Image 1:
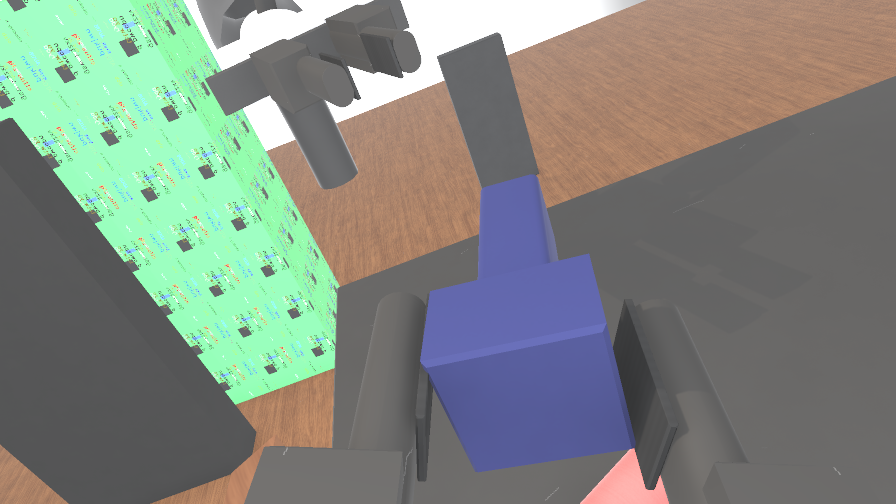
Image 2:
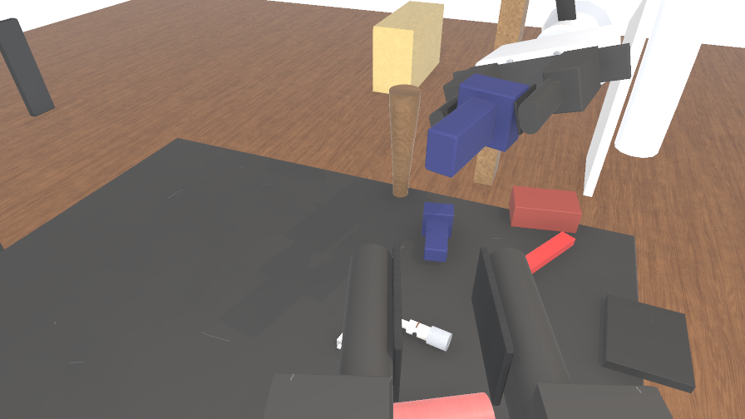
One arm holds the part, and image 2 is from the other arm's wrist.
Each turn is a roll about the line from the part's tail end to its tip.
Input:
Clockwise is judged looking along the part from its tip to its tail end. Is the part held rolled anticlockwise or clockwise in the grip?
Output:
Clockwise
